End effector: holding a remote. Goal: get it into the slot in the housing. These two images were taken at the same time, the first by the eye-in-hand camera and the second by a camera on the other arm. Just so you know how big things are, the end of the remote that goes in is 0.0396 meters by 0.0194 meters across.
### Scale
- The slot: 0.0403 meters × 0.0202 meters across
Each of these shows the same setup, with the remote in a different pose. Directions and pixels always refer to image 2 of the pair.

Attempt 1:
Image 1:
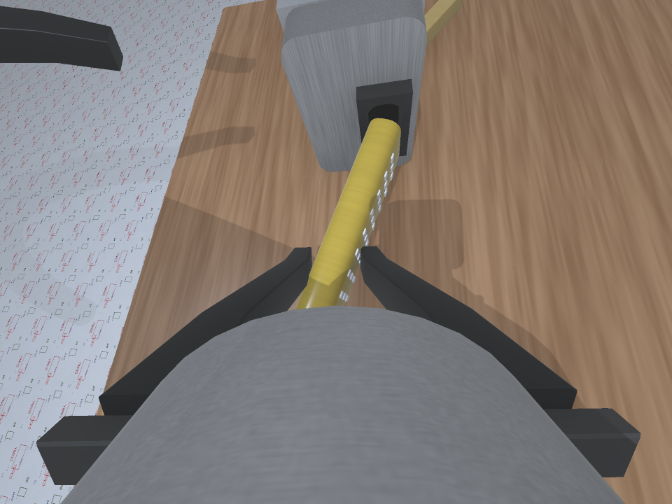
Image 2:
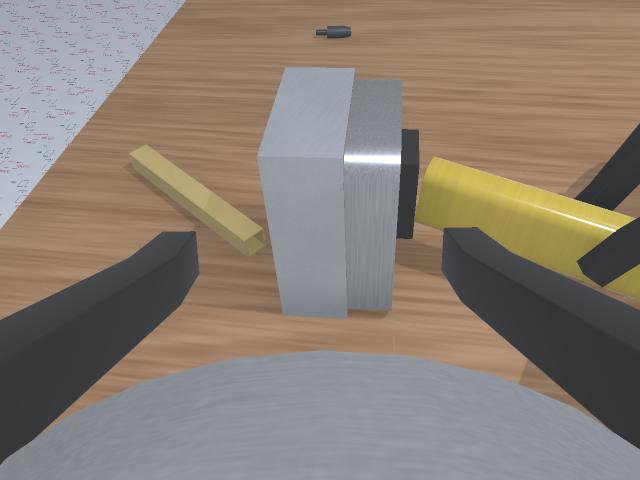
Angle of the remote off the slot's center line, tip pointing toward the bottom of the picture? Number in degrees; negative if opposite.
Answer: -16
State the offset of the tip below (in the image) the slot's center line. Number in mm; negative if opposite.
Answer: 2.3
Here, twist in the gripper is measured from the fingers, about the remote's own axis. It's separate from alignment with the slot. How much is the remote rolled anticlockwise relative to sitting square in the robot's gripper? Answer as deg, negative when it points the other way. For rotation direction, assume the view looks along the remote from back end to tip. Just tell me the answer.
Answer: 11

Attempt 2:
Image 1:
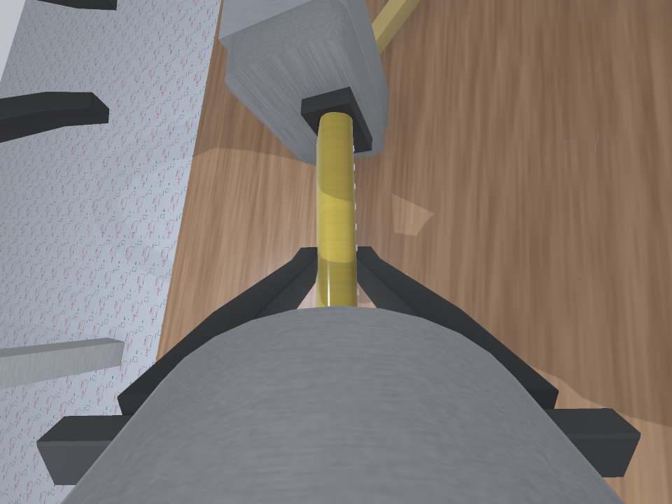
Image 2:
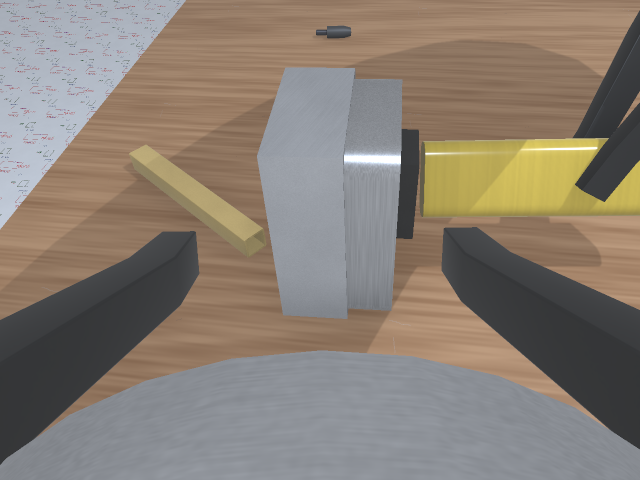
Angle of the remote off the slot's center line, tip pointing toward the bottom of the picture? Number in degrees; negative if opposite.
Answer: 2
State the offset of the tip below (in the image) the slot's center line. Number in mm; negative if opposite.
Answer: -3.3
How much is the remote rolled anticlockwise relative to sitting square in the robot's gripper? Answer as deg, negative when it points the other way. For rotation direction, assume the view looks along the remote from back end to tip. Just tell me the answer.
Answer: -9

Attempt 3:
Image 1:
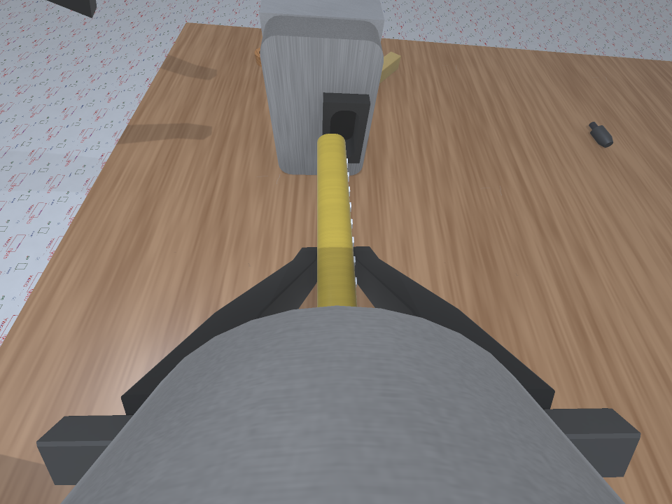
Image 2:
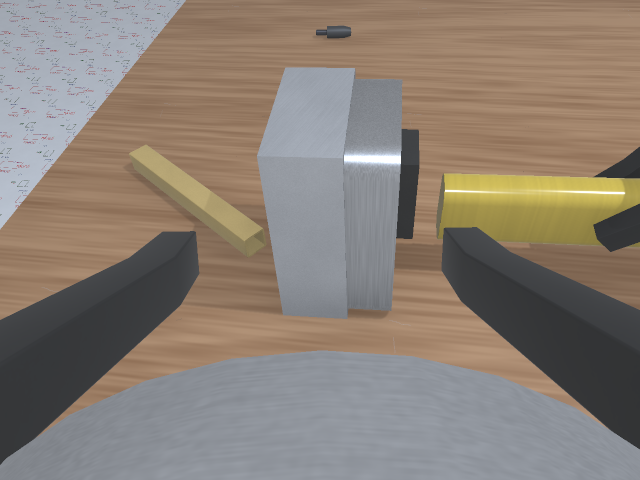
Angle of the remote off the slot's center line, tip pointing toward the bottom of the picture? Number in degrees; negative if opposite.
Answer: 0
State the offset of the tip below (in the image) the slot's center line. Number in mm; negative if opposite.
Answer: 11.0
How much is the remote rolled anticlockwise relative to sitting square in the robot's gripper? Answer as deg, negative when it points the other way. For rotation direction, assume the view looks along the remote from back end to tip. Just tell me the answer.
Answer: 0
